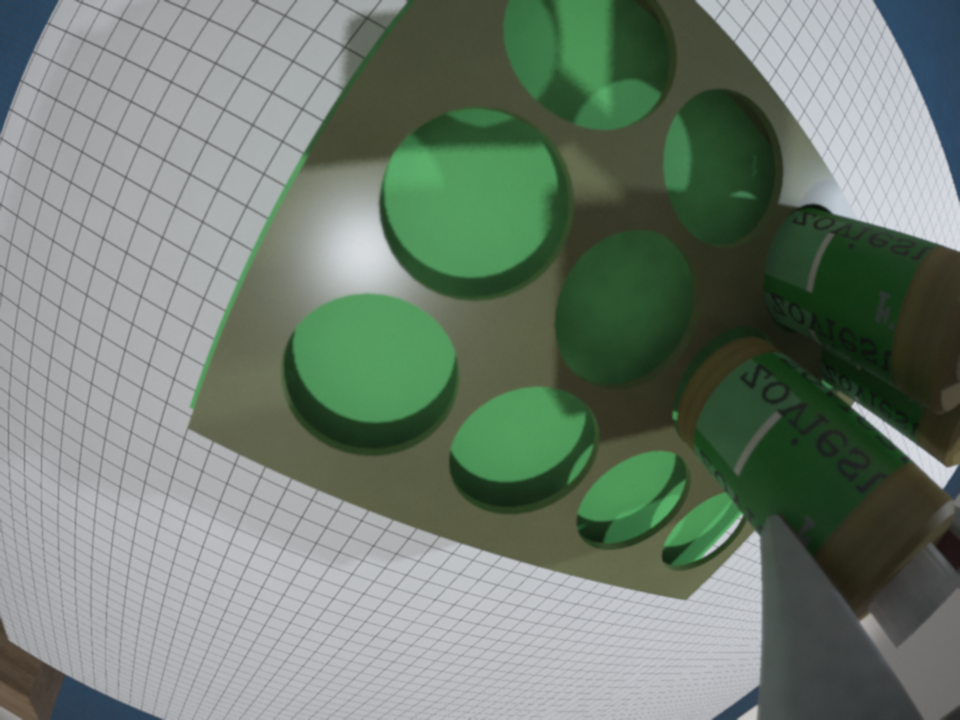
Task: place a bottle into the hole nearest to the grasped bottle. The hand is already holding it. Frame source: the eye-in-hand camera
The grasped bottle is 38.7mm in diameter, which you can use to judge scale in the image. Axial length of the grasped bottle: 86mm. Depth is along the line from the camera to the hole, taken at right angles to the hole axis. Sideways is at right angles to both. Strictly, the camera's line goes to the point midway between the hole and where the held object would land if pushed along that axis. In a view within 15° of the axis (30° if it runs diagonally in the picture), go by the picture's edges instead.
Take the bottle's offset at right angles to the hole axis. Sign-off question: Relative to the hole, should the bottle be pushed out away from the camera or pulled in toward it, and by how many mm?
Out away from the camera, 5 mm
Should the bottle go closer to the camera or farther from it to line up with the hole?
Farther
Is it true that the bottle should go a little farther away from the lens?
Yes
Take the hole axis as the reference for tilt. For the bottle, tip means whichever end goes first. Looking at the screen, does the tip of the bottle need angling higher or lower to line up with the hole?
Lower
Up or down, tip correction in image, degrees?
Down 4°
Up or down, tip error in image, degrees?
Up 4°
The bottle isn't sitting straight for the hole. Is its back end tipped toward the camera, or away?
Away
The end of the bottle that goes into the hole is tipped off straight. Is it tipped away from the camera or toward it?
toward
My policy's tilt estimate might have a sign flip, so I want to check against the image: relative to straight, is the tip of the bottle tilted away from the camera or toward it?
The tip is tilted toward the camera.
